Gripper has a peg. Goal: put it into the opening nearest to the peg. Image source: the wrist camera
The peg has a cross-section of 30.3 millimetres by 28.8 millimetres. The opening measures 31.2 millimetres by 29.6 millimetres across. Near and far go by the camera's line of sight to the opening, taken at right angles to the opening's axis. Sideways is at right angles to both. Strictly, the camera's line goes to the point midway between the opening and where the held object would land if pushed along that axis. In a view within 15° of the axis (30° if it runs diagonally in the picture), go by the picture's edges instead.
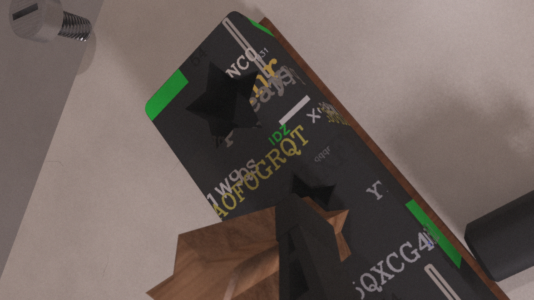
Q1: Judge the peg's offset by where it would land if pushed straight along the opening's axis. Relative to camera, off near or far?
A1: Near

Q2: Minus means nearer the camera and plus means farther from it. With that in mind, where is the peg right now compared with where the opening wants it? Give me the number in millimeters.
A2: -2.8 mm

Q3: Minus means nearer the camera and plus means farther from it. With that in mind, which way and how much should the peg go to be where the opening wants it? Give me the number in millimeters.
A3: +2.8 mm

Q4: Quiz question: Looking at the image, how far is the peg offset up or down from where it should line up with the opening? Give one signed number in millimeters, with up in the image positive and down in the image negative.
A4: -11.4 mm

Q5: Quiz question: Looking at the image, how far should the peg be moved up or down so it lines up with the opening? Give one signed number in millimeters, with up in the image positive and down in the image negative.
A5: +11.4 mm
